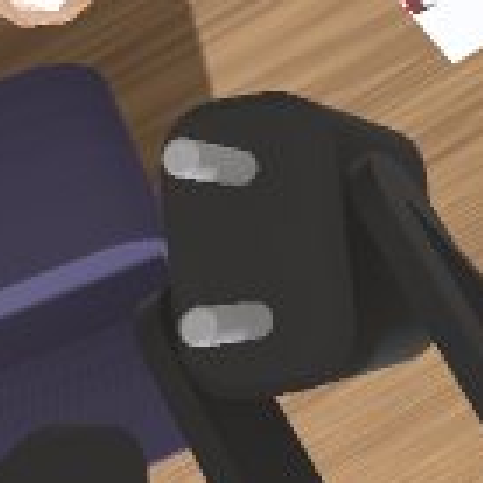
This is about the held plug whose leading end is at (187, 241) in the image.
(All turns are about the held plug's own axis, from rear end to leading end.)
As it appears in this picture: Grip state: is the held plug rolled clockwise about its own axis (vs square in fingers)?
Yes
